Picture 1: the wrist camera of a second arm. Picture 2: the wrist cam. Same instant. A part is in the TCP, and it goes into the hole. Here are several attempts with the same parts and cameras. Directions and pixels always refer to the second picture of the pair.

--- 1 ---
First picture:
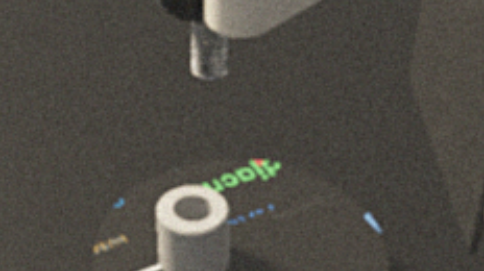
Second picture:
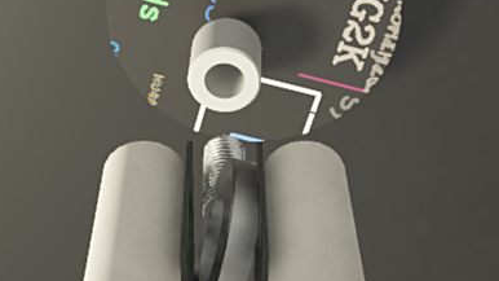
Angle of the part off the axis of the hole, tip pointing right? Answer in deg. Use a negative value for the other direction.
-2
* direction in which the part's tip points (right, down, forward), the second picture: [0.00, -0.51, 0.86]
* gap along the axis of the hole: 28.1 mm

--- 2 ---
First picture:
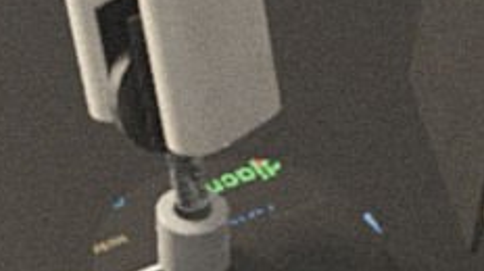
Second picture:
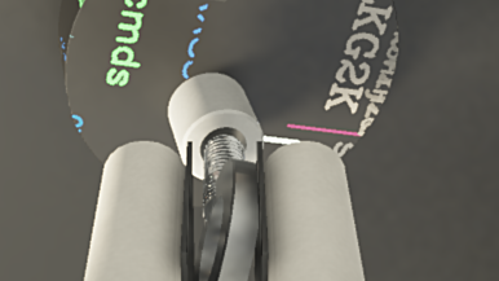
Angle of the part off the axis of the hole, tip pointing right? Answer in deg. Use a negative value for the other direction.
11
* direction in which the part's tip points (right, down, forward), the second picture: [0.00, -0.51, 0.86]
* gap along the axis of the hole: 1.3 mm

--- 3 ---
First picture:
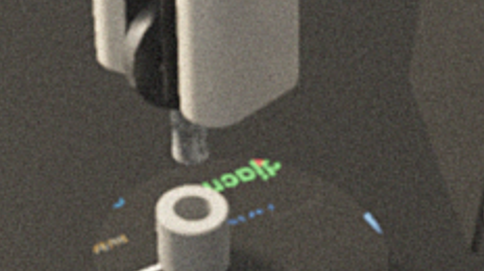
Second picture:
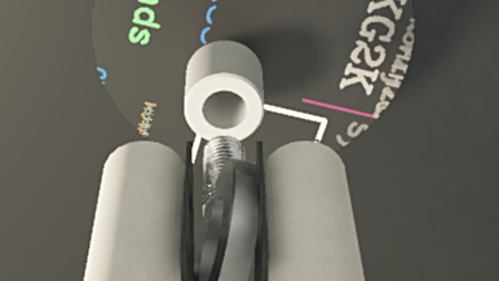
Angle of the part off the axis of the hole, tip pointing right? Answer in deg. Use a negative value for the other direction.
0
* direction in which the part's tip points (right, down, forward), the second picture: [0.00, -0.51, 0.86]
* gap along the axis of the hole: 11.9 mm

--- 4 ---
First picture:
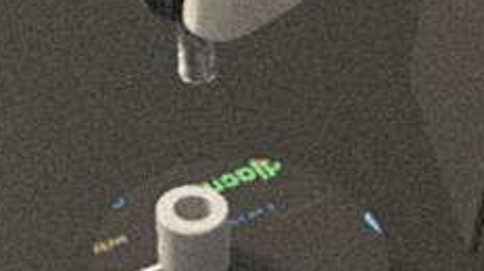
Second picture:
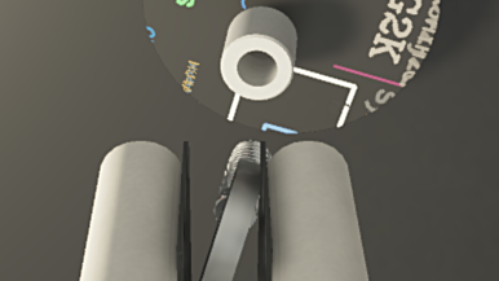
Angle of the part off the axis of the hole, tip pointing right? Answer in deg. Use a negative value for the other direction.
4
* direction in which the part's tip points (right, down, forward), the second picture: [0.17, -0.47, 0.87]
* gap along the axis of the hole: 28.9 mm

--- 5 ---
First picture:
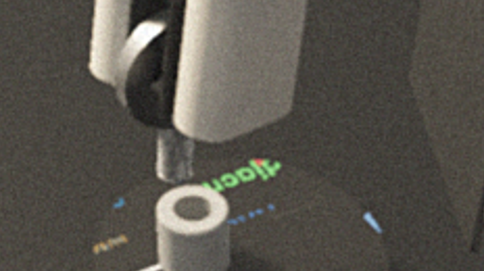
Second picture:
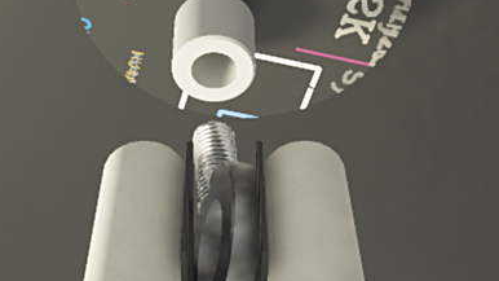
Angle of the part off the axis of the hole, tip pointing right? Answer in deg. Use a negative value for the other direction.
-3
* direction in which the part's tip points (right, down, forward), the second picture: [-0.06, -0.63, 0.77]
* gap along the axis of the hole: 10.2 mm

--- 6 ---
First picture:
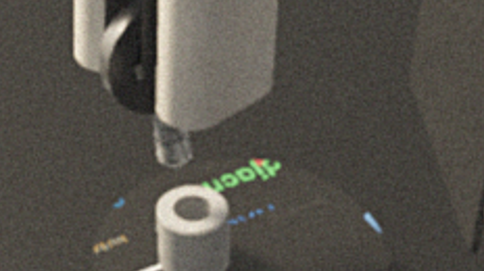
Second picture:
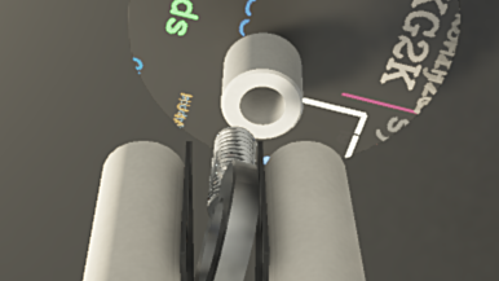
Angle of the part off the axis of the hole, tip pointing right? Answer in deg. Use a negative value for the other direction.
2
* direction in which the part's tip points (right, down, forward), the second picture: [0.07, -0.59, 0.80]
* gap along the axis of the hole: 9.3 mm
